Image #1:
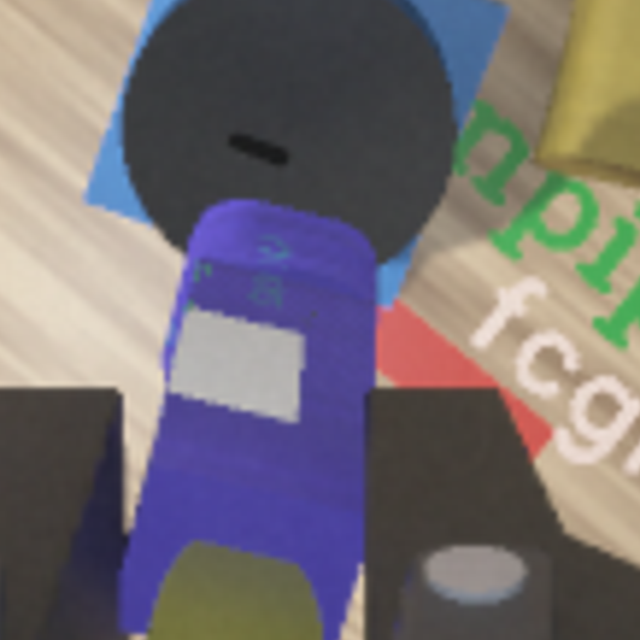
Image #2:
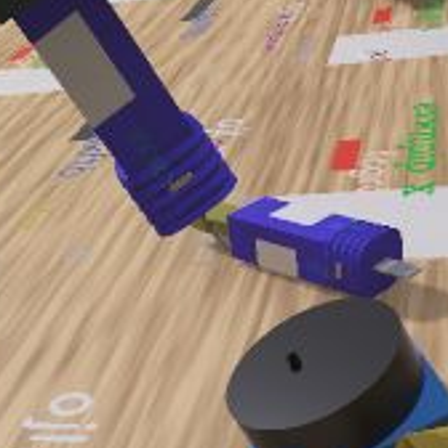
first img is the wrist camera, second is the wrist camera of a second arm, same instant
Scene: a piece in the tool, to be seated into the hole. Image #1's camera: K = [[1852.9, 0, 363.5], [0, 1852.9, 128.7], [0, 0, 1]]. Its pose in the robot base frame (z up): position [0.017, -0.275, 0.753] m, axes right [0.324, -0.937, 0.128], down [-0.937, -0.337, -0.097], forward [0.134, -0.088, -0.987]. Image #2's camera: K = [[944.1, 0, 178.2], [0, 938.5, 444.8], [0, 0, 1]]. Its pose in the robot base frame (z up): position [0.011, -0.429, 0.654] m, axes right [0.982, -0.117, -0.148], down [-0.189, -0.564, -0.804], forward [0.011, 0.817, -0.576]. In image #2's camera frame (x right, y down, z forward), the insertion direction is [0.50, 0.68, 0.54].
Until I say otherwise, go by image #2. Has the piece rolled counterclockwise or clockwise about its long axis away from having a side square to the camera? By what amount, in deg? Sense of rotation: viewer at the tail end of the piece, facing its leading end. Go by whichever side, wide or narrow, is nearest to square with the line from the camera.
Hard to tell from this view: somewhere between 22° clockwise and 13° counterclockwise. A closer look or another angle would help.
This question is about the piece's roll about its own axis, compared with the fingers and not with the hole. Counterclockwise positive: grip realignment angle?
+15°
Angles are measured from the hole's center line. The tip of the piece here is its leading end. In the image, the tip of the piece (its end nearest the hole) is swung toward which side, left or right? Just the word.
right
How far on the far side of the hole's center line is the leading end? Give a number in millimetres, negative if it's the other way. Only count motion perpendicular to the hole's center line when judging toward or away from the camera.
-3.6
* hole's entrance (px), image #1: x=259, y=150
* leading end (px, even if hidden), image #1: x=280, y=249
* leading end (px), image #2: x=223, y=244
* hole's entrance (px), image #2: x=294, y=362
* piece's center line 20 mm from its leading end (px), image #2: x=154, y=144
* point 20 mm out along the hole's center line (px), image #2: x=243, y=277
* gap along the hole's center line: 28.8 mm
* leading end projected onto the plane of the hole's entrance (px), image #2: x=299, y=371
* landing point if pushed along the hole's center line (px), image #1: x=293, y=159
